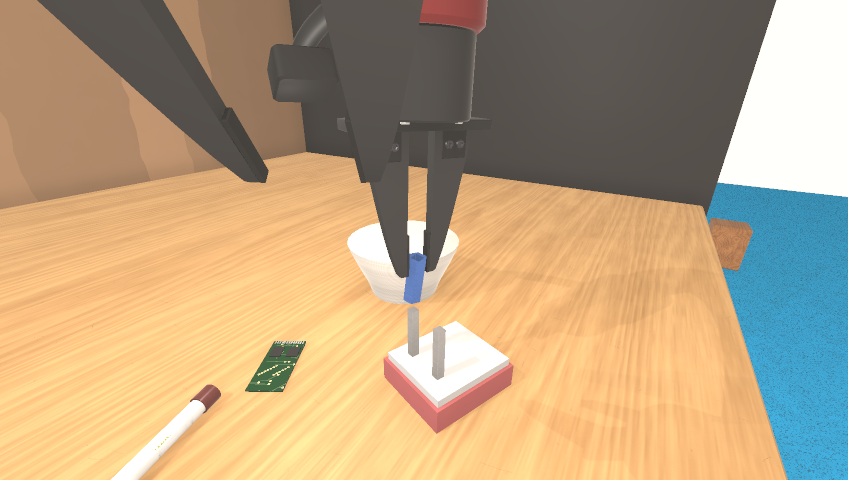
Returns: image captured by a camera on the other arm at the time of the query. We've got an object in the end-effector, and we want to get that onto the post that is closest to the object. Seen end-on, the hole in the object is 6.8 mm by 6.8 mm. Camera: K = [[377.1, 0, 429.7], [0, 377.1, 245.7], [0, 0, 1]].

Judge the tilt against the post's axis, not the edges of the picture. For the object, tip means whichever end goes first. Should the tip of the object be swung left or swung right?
It should be swung right.
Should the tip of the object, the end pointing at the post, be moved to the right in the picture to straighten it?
Yes
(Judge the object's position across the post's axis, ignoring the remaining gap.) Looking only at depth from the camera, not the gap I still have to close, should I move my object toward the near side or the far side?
Toward the far side.
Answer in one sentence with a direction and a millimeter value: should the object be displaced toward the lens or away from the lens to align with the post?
It should be displaced 2 mm away from the lens.
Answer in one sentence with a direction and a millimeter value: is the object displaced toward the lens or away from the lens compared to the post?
It is displaced 2 mm toward the lens.
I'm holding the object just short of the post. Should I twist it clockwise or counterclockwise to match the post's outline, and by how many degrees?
Clockwise, 20 degrees.
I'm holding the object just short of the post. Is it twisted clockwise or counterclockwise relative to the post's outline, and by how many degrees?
Counterclockwise, 20 degrees.
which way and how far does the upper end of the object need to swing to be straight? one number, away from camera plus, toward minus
+9°
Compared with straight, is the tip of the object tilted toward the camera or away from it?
The tip is tilted 9° away from the camera.
